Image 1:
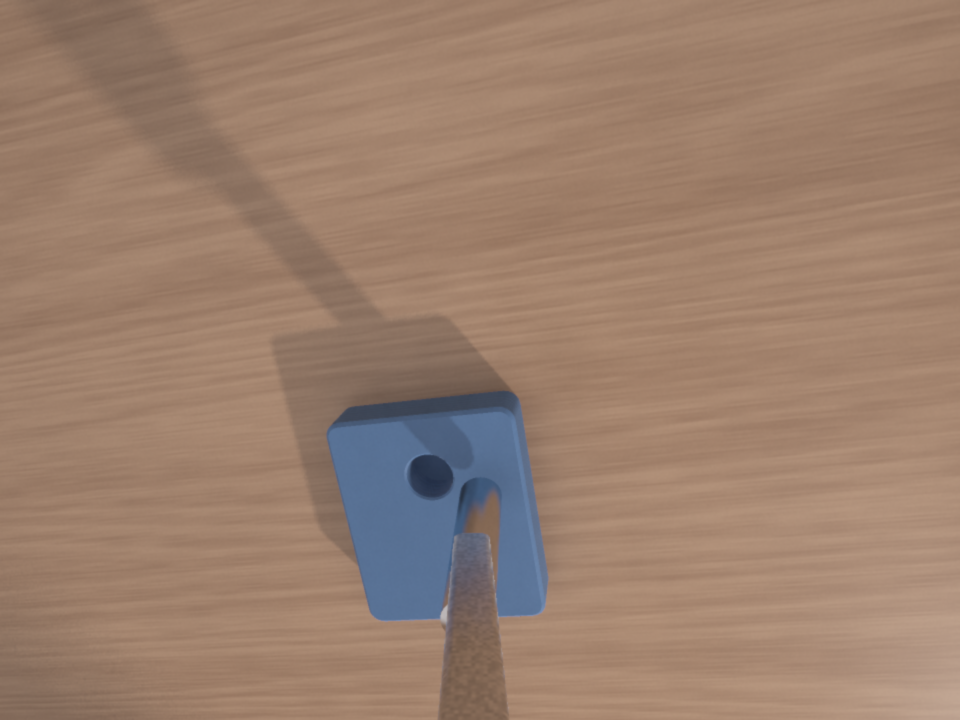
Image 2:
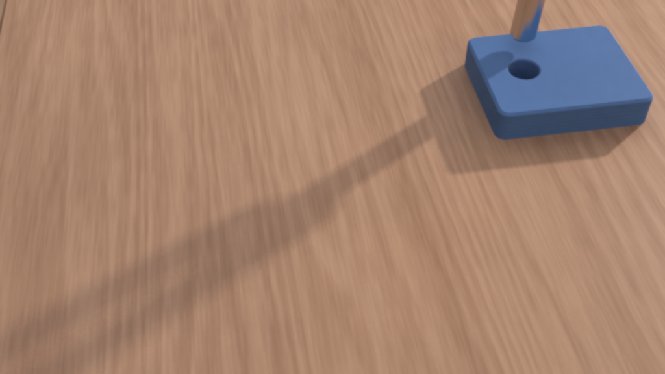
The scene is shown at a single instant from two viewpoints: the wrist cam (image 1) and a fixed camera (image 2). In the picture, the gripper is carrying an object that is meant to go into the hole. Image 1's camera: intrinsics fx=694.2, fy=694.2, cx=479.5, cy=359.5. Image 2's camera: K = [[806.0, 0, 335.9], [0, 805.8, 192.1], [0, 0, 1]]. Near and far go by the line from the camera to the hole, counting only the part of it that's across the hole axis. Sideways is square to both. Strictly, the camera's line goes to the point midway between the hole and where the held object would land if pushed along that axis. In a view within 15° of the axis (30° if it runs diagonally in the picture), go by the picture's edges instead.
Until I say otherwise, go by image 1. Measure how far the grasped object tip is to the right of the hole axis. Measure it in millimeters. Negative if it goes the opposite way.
+11.8
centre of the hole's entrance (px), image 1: (429, 477)
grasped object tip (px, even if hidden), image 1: (481, 492)
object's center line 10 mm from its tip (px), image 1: (478, 519)
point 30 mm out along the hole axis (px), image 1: (392, 552)
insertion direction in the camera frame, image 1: [0.16, -0.30, 0.94]
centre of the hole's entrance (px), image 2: (523, 68)
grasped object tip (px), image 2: (522, 37)
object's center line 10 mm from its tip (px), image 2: (528, 11)
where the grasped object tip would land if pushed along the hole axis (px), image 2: (520, 47)
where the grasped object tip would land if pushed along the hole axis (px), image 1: (484, 483)
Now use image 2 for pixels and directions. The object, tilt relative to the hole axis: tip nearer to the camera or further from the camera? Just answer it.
nearer
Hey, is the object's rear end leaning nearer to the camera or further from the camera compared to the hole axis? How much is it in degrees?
6.6 degrees further
